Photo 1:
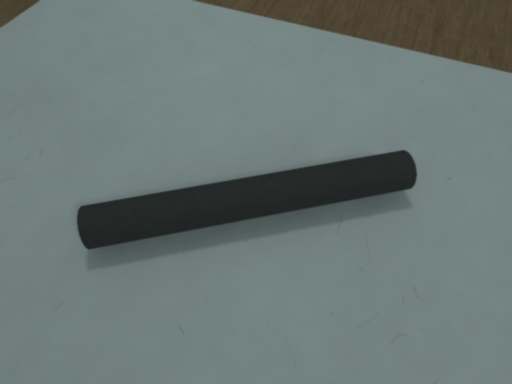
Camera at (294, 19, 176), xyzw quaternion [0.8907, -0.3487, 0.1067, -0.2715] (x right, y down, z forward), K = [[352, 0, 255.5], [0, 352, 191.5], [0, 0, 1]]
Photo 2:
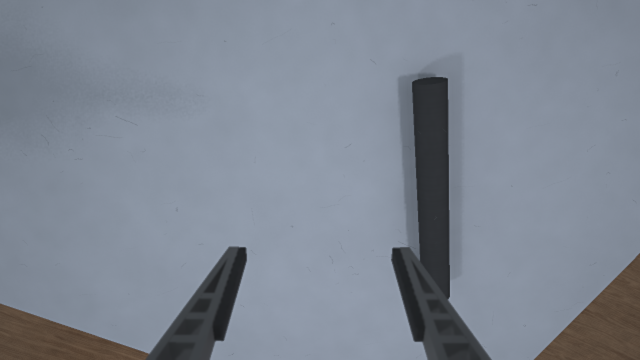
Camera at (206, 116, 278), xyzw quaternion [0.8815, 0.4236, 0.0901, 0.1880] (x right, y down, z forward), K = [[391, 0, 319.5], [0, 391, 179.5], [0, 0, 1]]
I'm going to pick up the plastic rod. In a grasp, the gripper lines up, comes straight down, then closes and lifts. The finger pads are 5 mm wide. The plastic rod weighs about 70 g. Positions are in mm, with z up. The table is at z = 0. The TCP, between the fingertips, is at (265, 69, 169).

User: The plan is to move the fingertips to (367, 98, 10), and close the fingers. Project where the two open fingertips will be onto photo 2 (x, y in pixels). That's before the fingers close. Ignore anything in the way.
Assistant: (402, 199) and (464, 200)

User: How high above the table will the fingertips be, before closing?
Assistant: 10 mm

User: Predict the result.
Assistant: It's held firmly, and lifts cleanly.

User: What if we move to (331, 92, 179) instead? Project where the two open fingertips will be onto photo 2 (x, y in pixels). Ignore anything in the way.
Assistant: (421, 356) and (559, 356)

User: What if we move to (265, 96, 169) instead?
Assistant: (310, 207) and (463, 208)

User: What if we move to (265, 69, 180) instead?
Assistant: (241, 272) and (397, 272)

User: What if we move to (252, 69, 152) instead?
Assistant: (231, 202) and (363, 203)
